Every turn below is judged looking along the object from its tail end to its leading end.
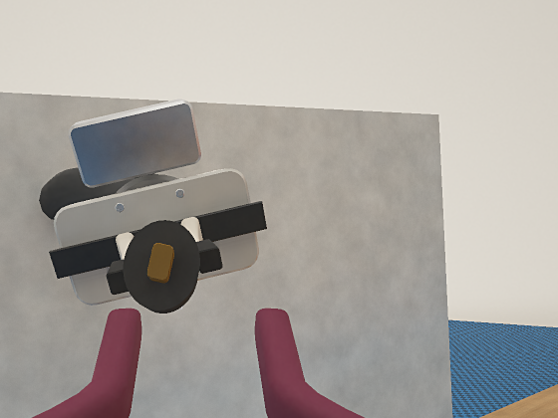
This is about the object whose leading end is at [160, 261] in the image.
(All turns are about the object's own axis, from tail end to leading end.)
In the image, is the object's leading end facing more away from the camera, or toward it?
toward
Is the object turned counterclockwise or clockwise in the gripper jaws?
counterclockwise
